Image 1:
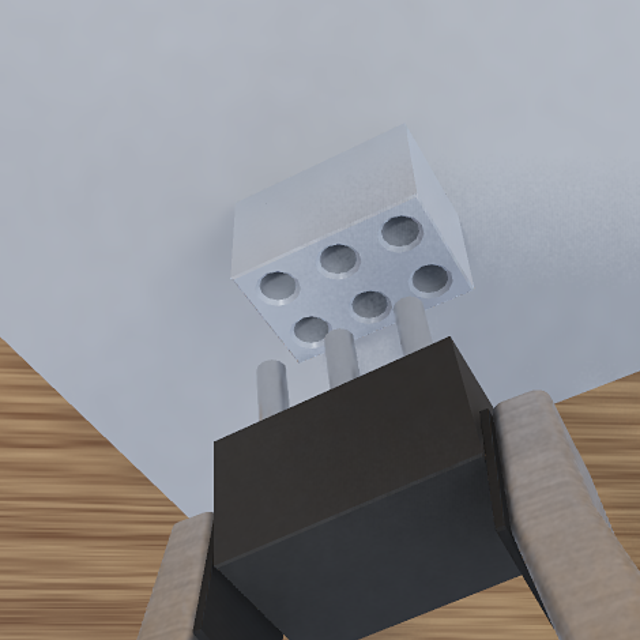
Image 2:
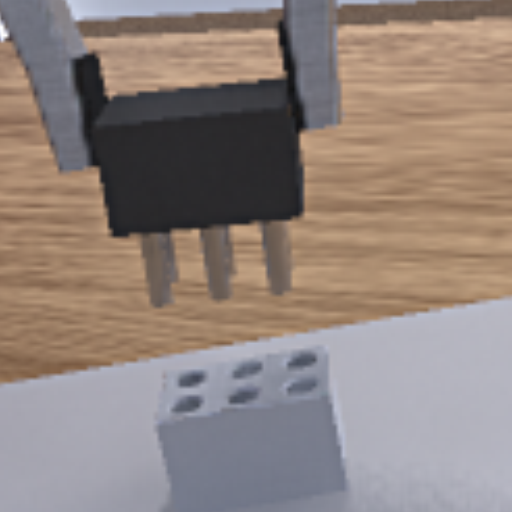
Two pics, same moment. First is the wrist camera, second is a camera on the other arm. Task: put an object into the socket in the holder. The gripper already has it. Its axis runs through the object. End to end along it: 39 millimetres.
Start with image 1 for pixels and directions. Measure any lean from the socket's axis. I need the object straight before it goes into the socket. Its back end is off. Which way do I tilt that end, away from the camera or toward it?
Away from the camera.
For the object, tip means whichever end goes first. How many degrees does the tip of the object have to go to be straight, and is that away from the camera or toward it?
2°, toward the camera
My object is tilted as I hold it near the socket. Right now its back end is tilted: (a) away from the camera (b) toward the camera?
b
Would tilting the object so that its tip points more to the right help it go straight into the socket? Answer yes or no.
yes
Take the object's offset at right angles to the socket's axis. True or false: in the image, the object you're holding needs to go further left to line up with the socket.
False
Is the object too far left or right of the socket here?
left
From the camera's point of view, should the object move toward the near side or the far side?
Toward the far side.
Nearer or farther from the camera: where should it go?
farther
